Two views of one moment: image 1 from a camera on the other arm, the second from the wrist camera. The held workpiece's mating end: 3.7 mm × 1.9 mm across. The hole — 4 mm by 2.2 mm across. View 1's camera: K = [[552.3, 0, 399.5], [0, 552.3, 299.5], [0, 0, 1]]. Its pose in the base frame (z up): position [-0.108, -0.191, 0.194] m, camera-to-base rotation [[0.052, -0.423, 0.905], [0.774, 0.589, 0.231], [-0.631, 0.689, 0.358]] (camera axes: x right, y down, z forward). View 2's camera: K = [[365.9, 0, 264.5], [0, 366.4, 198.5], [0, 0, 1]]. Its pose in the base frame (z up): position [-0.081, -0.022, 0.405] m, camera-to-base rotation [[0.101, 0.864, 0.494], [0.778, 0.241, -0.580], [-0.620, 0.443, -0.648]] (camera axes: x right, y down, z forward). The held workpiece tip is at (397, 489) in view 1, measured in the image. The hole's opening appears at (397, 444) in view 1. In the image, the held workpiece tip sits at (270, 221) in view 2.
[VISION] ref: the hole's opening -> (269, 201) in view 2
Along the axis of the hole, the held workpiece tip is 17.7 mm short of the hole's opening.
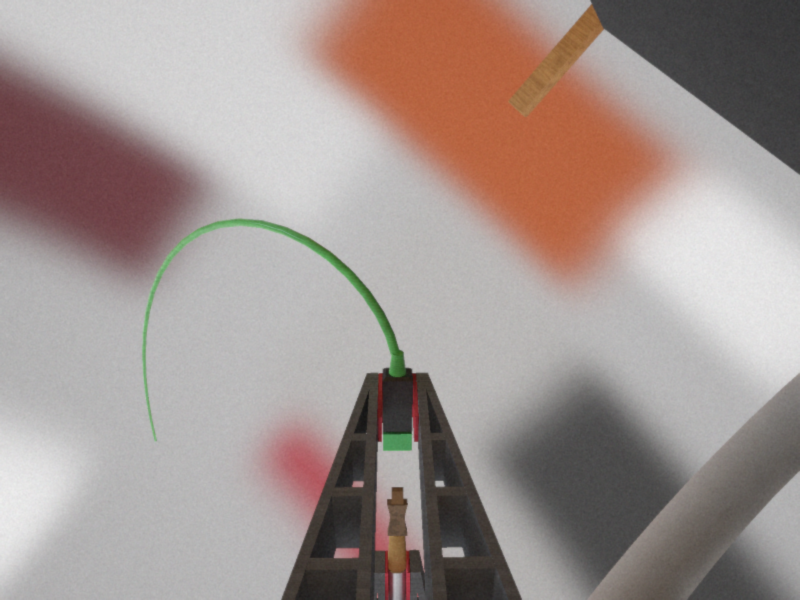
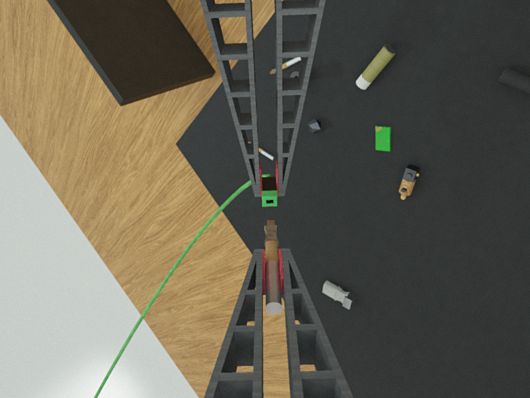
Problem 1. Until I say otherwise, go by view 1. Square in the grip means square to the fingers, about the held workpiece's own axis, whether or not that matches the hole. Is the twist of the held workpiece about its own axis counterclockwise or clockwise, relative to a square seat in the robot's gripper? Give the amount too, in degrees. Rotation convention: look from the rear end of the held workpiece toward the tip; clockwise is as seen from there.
Unclear from this view: somewhere between 11.0 degrees clockwise and 17.0 degrees counterclockwise. I'd look again from closer, or from another side.
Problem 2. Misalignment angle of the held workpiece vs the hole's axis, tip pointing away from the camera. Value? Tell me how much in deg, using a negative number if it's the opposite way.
0.0
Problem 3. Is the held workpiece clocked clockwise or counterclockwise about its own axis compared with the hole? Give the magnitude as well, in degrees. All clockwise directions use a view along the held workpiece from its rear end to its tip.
Can't tell exactly from this view: probably between 7.0 degrees clockwise and 20.0 degrees counterclockwise. I'd look again from closer, or from another side.
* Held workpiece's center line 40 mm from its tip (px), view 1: (397, 581)
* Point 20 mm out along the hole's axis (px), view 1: (397, 497)
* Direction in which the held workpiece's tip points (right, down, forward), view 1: [0.00, -0.91, -0.42]
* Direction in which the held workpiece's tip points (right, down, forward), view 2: [-0.01, -0.50, 0.87]
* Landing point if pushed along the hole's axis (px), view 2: (270, 203)
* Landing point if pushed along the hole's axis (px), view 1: (397, 441)
